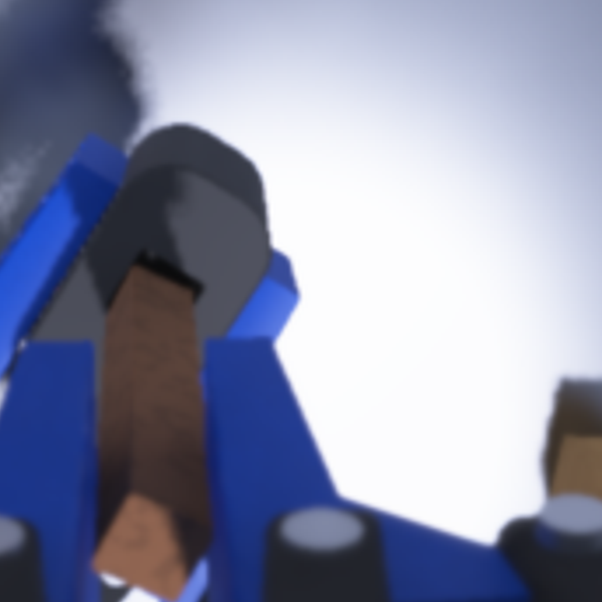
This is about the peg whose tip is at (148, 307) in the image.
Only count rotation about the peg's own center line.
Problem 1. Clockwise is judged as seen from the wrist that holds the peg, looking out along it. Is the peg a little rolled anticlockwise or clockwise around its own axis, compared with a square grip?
Clockwise
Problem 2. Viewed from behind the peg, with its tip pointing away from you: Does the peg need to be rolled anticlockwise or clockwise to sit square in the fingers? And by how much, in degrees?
Anticlockwise, 27°
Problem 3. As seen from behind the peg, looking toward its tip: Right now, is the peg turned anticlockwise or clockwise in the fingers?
Clockwise
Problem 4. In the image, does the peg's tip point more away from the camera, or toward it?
Away
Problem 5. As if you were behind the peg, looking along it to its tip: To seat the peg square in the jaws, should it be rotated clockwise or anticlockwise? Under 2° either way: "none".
Anticlockwise
